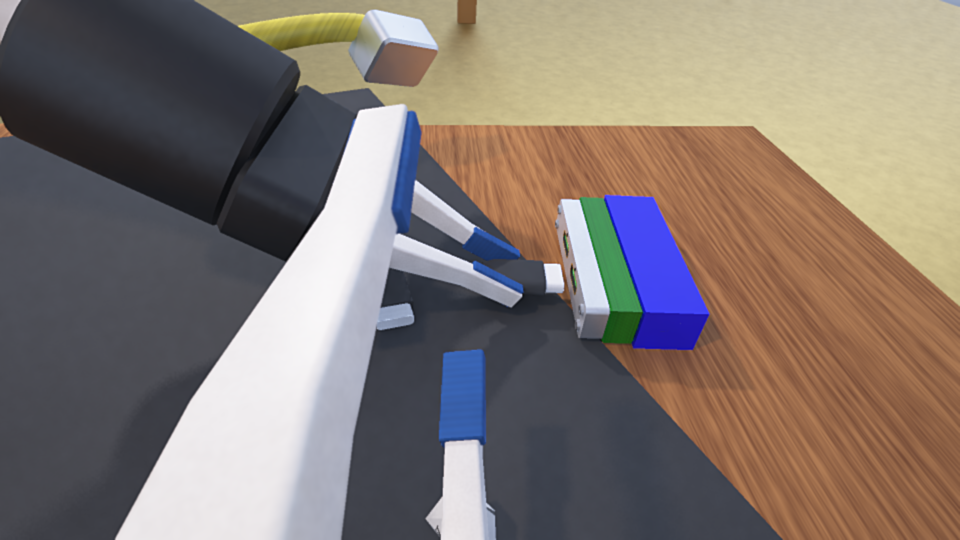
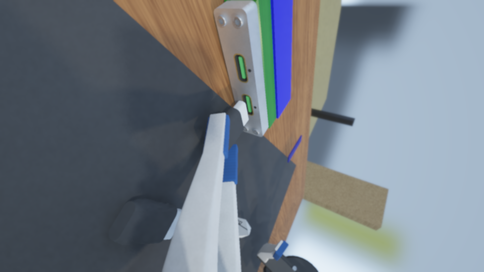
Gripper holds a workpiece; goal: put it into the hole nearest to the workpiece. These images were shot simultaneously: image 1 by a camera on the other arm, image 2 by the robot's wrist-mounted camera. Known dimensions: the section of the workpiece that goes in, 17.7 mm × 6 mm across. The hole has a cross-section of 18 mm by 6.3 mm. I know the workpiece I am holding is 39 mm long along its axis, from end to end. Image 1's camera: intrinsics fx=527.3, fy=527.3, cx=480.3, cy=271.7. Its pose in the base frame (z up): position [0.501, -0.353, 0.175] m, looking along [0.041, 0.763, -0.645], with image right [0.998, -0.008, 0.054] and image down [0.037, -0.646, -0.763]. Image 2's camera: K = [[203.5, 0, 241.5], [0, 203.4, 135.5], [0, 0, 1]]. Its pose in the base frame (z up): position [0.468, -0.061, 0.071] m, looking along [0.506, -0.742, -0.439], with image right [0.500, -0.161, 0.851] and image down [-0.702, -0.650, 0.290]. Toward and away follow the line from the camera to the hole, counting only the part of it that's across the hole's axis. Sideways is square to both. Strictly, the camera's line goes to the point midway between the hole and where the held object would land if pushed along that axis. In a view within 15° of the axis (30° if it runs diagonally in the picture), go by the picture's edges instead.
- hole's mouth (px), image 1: (573, 278)
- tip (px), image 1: (561, 278)
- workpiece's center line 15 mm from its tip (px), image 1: (531, 277)
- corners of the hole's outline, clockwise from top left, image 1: (571, 262), (577, 286), (574, 295), (569, 272)
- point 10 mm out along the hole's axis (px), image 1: (553, 278)
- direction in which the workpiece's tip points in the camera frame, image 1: [1.00, 0.04, 0.04]
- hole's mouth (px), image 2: (247, 105)
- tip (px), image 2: (243, 110)
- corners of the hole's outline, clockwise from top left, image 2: (242, 94), (250, 96), (253, 115), (245, 113)
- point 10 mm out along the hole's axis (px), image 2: (240, 114)
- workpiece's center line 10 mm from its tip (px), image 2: (236, 120)
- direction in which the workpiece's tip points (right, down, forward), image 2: [0.50, -0.70, 0.51]
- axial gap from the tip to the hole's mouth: 6.1 mm
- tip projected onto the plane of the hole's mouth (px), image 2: (247, 105)
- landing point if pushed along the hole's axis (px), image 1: (573, 278)
